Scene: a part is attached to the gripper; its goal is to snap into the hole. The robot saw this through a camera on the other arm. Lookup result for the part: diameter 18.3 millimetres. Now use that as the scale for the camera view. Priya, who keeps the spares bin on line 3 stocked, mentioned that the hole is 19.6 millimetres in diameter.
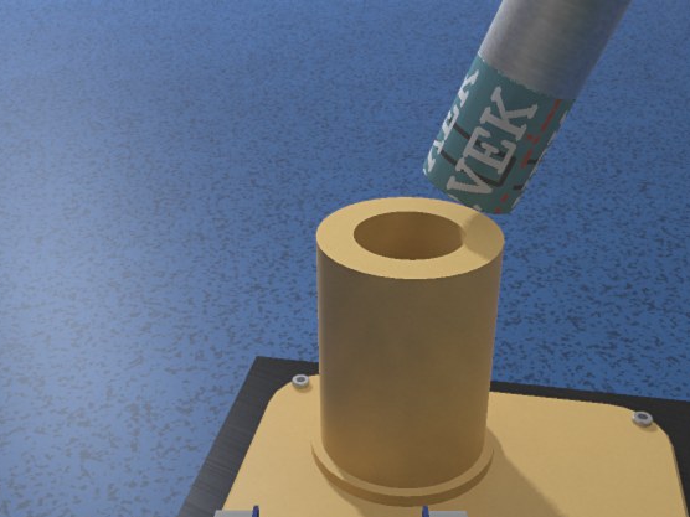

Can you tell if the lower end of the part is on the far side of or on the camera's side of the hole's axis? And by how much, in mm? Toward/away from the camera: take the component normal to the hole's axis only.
far side, 11.5 mm

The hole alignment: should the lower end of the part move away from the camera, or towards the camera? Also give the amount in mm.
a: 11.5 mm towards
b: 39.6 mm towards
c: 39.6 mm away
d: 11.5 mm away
a

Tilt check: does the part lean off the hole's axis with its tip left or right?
left

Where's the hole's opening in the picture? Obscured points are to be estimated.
(409, 234)

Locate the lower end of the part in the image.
(468, 187)

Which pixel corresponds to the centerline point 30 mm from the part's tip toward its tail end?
(548, 33)

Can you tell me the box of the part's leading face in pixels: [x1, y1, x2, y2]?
[422, 160, 513, 216]

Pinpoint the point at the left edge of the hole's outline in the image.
(353, 231)

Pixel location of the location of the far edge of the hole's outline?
(412, 211)

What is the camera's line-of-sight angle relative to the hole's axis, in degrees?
64°

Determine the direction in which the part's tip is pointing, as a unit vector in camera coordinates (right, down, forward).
[-0.36, 0.78, 0.52]

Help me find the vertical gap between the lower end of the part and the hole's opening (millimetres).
4.4 mm

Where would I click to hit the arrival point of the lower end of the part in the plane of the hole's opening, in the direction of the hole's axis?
(466, 209)

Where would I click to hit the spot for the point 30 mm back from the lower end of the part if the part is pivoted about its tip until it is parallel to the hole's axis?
(480, 18)
